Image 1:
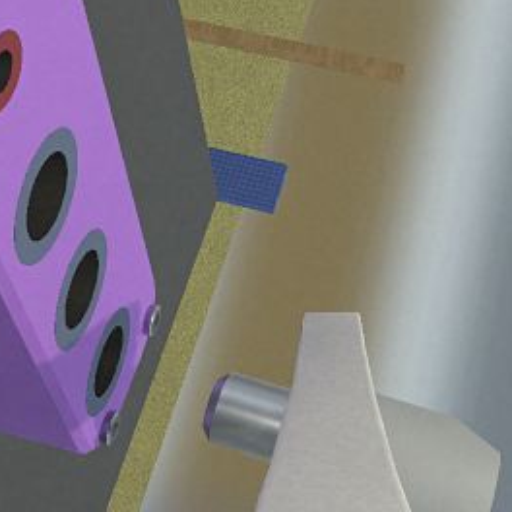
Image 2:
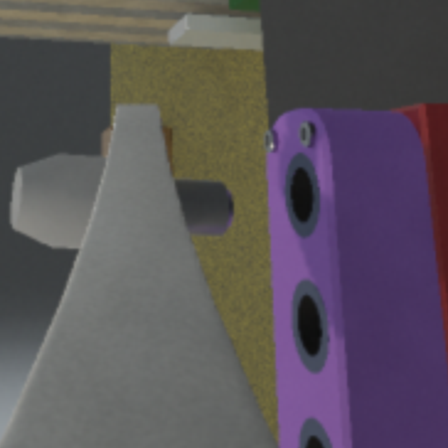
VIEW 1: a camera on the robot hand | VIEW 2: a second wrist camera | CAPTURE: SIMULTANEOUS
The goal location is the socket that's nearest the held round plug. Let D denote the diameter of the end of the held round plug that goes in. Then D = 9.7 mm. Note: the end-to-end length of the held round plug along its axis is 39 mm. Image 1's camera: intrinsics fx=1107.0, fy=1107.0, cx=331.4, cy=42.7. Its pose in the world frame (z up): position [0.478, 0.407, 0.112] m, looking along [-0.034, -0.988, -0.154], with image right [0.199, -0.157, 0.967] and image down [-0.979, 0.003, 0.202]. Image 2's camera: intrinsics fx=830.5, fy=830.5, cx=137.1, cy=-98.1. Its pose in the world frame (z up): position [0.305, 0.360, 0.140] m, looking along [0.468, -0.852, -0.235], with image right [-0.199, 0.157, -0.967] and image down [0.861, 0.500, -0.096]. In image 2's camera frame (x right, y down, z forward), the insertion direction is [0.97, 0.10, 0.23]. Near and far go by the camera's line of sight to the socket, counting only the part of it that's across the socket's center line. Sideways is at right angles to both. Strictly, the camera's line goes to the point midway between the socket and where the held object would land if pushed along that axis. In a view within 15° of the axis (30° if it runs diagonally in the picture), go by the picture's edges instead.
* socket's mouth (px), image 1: (108,361)
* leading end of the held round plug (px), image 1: (211,404)
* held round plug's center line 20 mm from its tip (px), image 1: (352,448)
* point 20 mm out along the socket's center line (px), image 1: (243,396)
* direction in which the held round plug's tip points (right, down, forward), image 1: [-0.96, -0.25, 0.14]
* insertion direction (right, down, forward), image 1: [-0.97, -0.20, 0.15]
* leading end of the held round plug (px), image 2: (226,209)
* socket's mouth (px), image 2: (301,194)
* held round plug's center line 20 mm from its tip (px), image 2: (121,203)
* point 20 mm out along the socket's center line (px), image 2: (203,193)
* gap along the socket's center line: 16.6 mm
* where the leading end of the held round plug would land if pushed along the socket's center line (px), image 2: (309,209)
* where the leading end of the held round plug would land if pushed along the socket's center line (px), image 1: (97,373)
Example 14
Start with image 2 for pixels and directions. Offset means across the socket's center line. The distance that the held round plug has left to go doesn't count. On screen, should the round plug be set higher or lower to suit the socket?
higher
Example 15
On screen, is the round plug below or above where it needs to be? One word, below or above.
below
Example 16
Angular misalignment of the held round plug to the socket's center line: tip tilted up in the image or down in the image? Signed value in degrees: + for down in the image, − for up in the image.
+2
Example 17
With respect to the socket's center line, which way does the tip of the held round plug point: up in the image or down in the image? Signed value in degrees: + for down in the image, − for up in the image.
+2
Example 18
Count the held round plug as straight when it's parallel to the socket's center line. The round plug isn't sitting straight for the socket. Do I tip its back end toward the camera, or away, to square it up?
Away
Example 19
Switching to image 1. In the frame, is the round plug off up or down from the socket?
down
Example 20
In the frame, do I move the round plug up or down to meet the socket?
up
